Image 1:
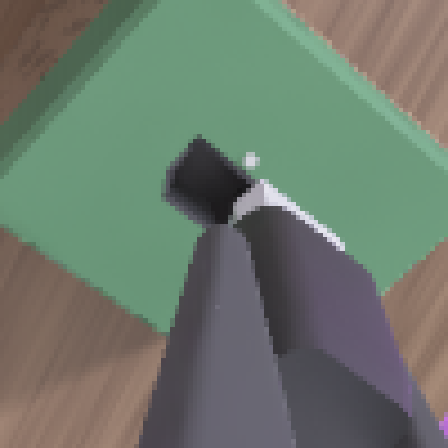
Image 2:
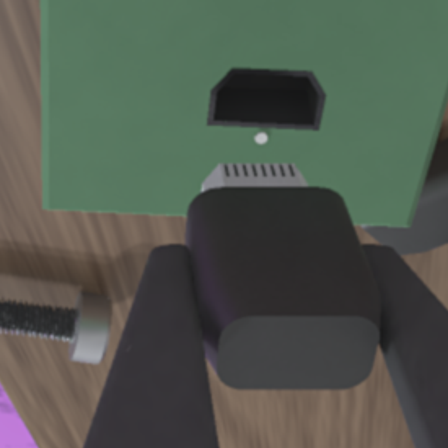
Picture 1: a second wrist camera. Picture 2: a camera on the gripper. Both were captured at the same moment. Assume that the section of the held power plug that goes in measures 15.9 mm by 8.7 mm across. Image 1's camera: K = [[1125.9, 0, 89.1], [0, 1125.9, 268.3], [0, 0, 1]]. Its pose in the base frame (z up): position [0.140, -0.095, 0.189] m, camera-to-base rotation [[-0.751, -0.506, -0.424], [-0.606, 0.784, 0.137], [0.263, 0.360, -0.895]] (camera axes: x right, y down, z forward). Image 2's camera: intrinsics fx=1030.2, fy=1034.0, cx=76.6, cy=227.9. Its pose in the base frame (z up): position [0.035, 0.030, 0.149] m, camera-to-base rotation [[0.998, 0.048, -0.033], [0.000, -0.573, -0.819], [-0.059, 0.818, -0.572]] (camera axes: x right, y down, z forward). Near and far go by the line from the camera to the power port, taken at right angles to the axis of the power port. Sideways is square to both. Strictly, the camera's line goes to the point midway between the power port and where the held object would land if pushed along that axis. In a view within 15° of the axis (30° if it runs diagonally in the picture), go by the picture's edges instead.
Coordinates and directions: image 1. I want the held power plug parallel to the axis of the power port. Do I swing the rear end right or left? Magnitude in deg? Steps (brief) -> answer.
Tip at (279, 230)
30 mm back along its center line: (314, 369)
If it were straight, that would be at (343, 360)
The difference has a component of 29.4 px left
At about 8.63 px/mm, that's 29.4 / 8.63 = 3.4 mm
Its rear end leans asin(3.4 / 30) = 7° that way, so its tip points right
=> 7° right
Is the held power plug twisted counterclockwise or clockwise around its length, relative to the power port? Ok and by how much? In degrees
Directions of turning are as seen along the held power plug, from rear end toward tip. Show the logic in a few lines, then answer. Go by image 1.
Across its tip, its midline runs from (257, 249) to (302, 209)
Matched to the power port, that would run from (256, 249) to (302, 210)
So it's rolled about 1° counterclockwise
=> 1° counterclockwise
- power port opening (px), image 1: (216, 194)
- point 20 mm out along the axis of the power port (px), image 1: (245, 265)
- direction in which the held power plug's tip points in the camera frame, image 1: [0.00, -0.58, 0.82]
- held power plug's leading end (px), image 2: (253, 187)
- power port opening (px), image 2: (267, 99)
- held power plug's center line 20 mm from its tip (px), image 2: (274, 267)
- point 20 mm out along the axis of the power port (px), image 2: (278, 176)
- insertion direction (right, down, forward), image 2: [0.06, -0.65, 0.76]
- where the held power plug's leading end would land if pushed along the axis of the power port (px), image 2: (247, 127)
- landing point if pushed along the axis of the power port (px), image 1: (254, 177)
